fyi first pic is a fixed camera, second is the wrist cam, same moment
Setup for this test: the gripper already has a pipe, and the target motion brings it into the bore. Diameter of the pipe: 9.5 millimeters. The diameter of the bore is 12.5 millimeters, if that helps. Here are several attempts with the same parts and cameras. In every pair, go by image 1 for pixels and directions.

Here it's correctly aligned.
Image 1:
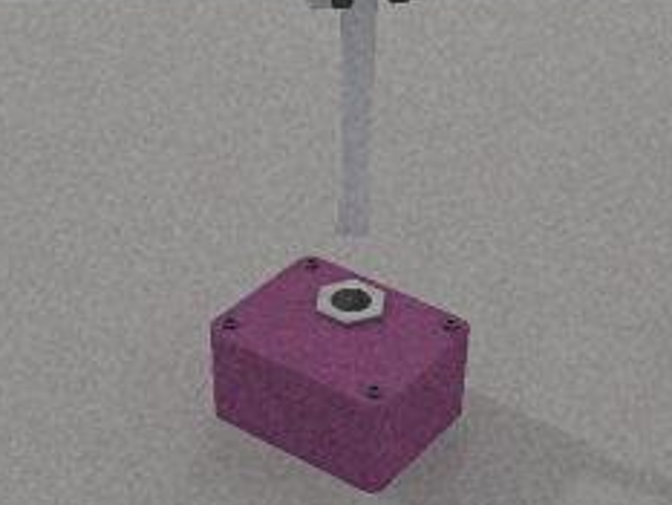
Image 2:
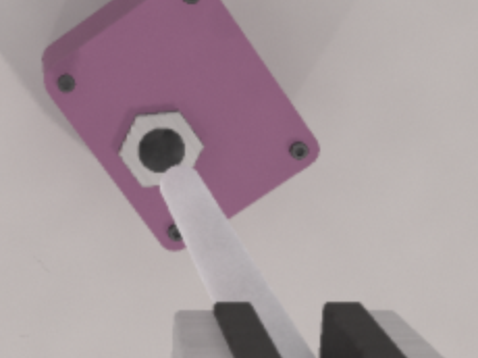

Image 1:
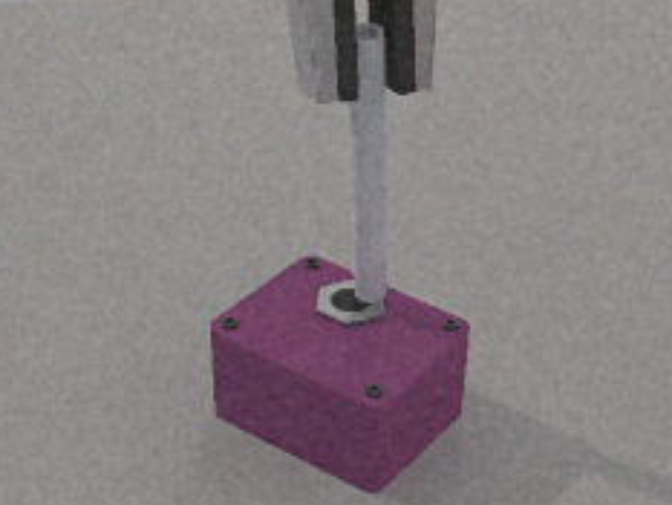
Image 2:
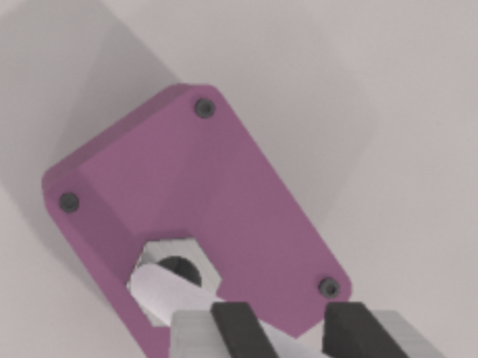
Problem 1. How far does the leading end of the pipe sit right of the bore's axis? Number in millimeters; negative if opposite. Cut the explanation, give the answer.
5.7

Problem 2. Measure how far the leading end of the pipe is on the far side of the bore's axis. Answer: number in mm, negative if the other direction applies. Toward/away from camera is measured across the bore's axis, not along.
2.1

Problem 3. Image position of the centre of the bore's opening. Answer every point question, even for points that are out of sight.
[351, 300]

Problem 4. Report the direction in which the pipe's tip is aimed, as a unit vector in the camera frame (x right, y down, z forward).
[-0.01, 0.68, 0.73]

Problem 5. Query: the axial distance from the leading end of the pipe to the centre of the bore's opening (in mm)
1.8

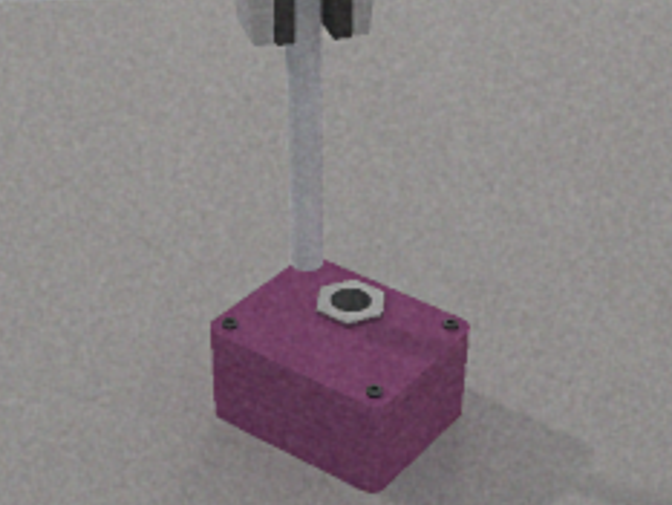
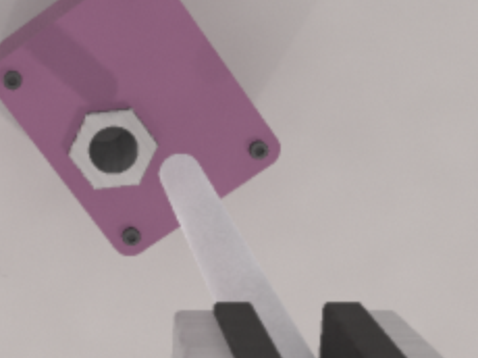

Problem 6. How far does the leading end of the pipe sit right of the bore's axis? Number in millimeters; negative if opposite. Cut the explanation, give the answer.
-13.0

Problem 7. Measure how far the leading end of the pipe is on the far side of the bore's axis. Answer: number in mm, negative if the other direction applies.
-3.7

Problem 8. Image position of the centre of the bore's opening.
[351, 300]

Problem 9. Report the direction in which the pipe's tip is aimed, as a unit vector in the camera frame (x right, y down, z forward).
[-0.03, 0.79, 0.61]

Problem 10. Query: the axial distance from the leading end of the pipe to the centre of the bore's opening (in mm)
15.5

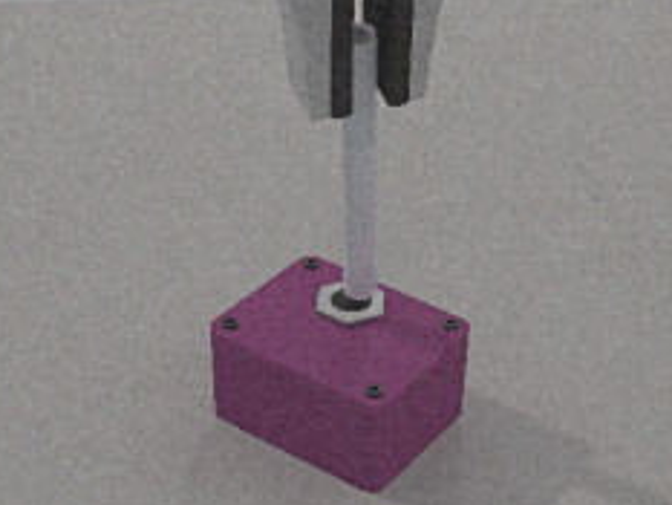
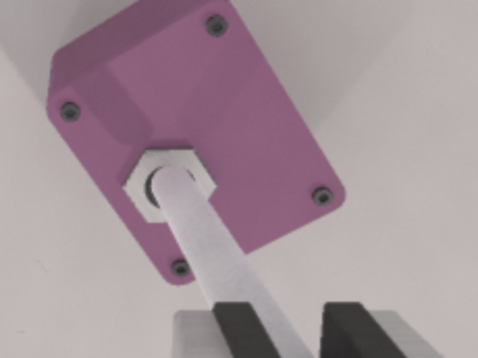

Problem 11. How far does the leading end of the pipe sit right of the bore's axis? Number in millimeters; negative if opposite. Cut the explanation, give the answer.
2.5

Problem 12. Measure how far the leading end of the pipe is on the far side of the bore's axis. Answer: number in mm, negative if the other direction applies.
-4.4

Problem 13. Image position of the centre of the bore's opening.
[351, 300]

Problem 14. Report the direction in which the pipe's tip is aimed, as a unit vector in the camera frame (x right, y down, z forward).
[-0.02, 0.64, 0.77]

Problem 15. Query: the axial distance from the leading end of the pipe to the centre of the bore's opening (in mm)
7.2

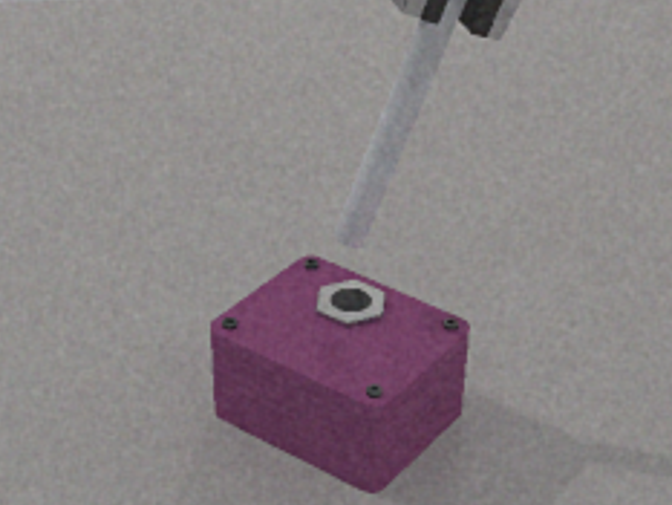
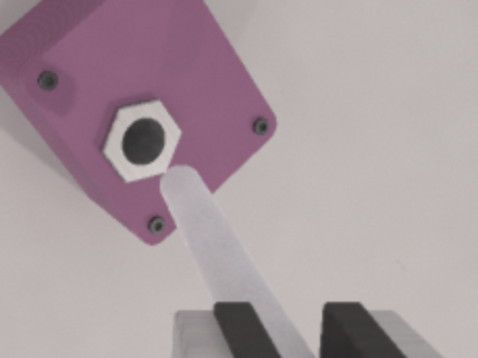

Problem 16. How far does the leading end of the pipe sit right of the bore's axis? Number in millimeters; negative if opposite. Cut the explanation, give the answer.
-1.2

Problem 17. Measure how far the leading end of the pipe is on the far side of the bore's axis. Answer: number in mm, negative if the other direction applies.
4.9

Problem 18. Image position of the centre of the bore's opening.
[351, 300]

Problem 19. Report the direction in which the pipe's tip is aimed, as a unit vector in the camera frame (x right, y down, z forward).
[-0.37, 0.79, 0.50]

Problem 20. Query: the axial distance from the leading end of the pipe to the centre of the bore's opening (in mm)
17.9
